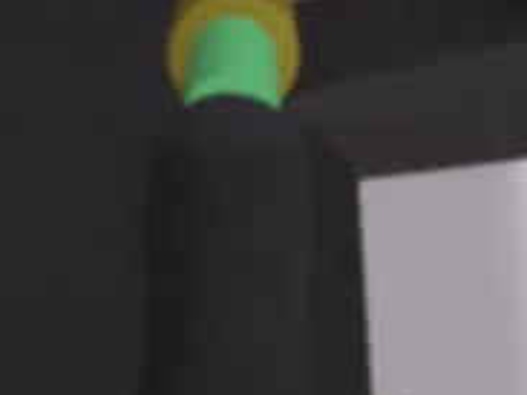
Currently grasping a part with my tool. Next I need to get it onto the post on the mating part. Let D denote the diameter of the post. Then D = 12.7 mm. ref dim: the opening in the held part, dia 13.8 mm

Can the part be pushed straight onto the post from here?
Yes. It's lined up and straight, so guide it straight on.

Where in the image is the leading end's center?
(228, 163)

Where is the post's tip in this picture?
(230, 121)

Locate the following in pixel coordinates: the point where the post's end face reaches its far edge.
(229, 167)

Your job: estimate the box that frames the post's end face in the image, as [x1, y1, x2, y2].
[181, 74, 280, 167]

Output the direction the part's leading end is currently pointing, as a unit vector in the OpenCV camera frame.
[0.01, -0.56, 0.83]

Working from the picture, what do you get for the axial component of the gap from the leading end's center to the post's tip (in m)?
0.0122 m

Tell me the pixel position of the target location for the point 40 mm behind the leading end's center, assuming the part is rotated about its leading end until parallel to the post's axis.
(222, 358)

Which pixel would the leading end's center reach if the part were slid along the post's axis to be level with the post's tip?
(230, 123)

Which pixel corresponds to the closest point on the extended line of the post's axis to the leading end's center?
(229, 162)
